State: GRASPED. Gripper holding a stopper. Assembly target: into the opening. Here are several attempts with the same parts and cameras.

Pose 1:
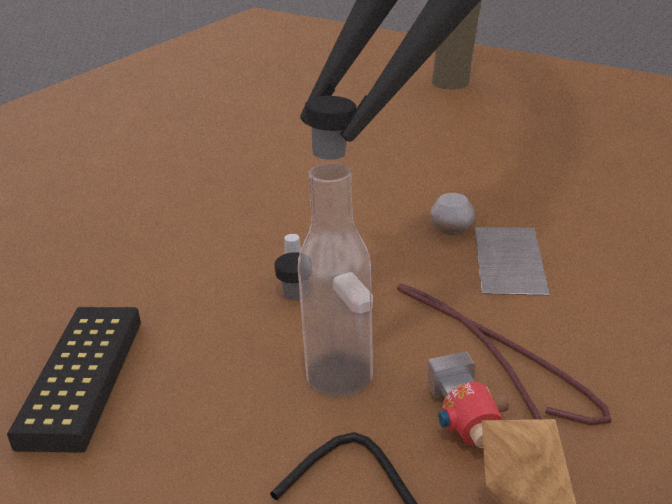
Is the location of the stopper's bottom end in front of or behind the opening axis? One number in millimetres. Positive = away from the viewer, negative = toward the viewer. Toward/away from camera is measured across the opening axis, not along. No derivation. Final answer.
0.0

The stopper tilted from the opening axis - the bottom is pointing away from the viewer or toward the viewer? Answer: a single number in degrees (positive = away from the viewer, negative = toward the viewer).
-3

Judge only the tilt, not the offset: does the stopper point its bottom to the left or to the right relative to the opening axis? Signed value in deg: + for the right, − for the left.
-5

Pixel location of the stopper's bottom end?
(328, 153)

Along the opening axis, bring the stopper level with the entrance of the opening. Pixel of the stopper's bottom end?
(329, 171)

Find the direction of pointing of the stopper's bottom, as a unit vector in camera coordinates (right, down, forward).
[-0.04, 0.87, 0.49]

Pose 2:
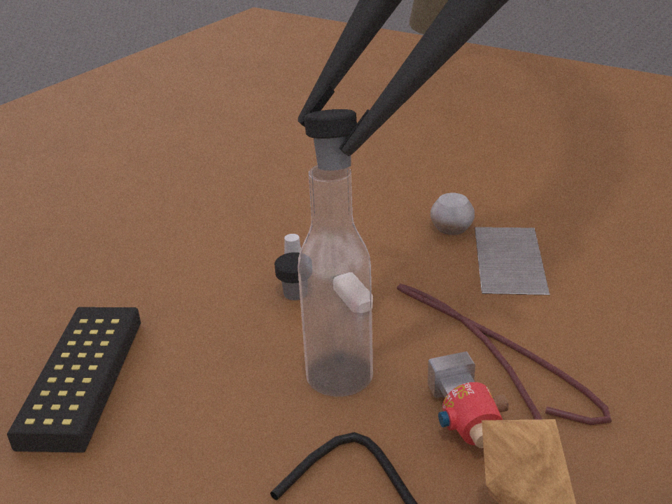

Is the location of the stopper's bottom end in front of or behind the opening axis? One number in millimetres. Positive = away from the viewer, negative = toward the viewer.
-11.5

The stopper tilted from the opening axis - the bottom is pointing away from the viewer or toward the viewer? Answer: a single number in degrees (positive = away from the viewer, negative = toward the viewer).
-13

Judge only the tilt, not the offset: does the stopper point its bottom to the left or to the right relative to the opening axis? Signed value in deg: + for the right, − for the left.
+2

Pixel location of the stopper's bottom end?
(334, 166)

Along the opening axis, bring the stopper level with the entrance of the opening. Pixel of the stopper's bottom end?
(335, 181)

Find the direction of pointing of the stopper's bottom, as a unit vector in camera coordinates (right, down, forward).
[0.08, 0.94, 0.33]

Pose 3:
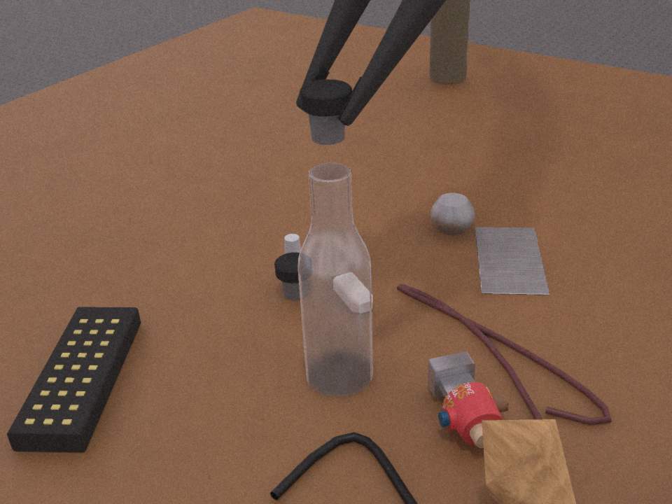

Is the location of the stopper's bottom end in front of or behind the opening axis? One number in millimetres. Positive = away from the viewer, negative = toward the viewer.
0.0

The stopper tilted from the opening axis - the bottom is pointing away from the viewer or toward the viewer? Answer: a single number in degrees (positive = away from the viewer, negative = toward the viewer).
0

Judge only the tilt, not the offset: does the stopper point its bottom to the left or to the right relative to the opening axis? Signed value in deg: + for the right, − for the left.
0

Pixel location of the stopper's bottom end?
(328, 137)

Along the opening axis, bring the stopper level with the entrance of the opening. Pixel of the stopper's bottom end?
(329, 171)

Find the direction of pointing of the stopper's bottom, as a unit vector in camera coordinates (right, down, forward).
[0.04, 0.84, 0.53]

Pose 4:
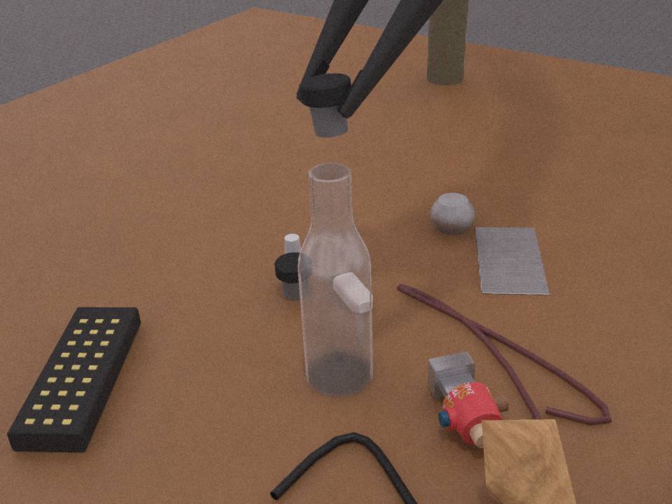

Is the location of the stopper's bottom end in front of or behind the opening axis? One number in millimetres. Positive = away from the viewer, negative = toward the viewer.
+2.0

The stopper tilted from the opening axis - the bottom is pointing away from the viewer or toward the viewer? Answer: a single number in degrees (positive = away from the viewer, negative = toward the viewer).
-5

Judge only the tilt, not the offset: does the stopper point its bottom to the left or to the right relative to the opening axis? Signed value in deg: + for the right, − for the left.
+5

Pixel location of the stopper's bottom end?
(331, 131)

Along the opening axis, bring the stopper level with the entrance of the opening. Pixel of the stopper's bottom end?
(333, 169)

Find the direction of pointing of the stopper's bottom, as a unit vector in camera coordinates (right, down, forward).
[0.13, 0.88, 0.46]

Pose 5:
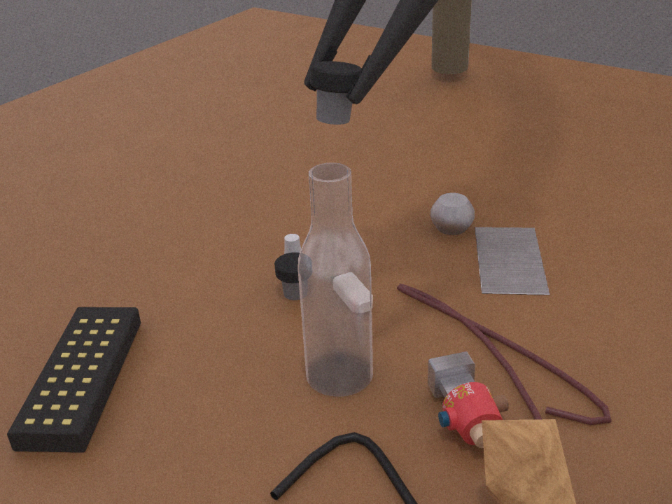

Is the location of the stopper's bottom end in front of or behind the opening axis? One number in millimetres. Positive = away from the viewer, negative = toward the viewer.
+2.5

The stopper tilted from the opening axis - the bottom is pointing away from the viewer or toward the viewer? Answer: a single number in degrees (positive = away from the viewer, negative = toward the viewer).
-7

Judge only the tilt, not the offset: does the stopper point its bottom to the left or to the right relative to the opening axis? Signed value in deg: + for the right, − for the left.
-7

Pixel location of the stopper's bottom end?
(333, 119)

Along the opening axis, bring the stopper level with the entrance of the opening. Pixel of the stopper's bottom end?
(335, 169)

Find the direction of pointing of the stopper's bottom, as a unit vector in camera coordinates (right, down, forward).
[-0.08, 0.90, 0.43]

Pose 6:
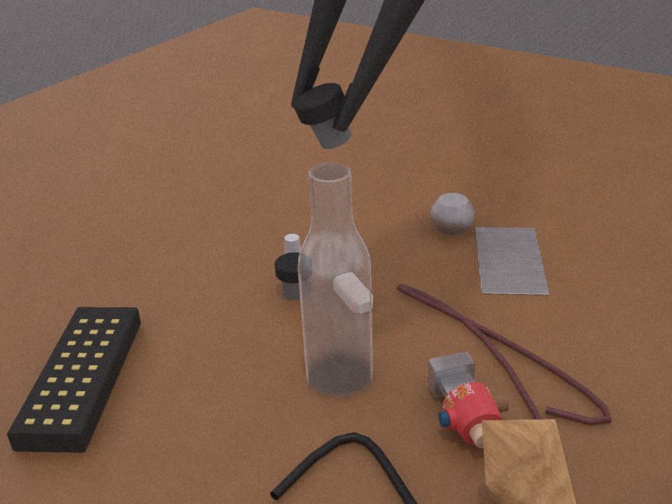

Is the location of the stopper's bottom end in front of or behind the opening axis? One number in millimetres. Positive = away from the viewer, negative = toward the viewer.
+6.7

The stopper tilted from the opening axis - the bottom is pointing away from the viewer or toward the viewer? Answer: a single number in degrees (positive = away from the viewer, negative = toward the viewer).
0

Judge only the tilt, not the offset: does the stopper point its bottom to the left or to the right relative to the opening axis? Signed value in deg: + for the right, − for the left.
+20

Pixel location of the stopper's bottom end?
(336, 140)

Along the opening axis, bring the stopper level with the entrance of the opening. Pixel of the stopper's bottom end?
(337, 165)

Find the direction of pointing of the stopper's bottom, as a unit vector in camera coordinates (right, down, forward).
[0.38, 0.77, 0.51]

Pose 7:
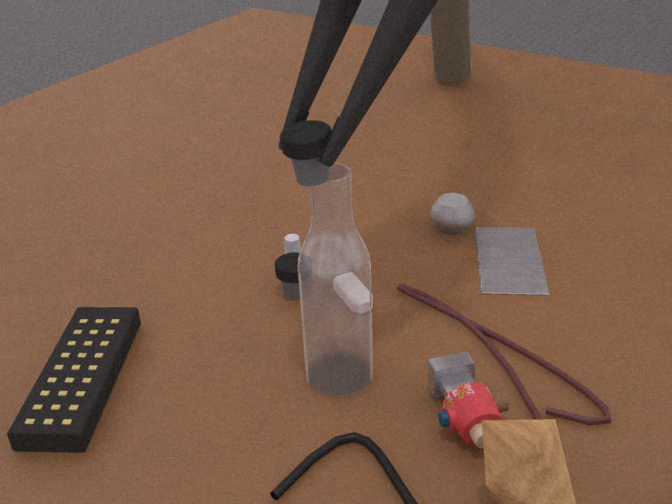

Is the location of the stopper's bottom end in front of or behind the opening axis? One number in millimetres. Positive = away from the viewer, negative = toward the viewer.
-8.6

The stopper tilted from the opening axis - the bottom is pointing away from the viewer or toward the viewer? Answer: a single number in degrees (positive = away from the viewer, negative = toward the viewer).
+1

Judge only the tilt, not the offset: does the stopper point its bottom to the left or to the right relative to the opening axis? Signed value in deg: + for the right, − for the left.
+6

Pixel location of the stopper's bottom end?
(313, 178)

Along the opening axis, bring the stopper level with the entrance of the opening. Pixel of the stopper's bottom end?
(313, 179)

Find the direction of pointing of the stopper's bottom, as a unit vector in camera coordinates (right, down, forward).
[0.13, 0.83, 0.55]

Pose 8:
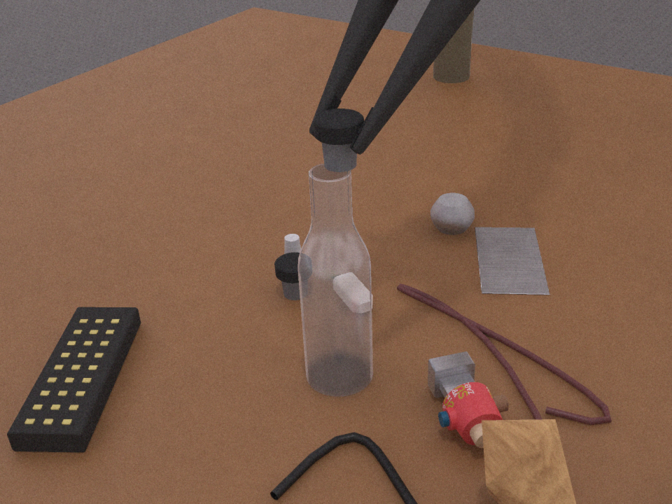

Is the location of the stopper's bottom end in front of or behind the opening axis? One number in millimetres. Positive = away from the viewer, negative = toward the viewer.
+4.5

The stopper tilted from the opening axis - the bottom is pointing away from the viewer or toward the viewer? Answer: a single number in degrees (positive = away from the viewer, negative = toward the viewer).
-1

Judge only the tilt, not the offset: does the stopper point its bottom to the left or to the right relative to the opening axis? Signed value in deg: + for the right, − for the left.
0

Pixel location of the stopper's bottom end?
(340, 165)

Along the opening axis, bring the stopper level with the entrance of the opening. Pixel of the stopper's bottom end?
(340, 167)

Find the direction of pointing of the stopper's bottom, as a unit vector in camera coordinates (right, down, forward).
[0.04, 0.85, 0.52]
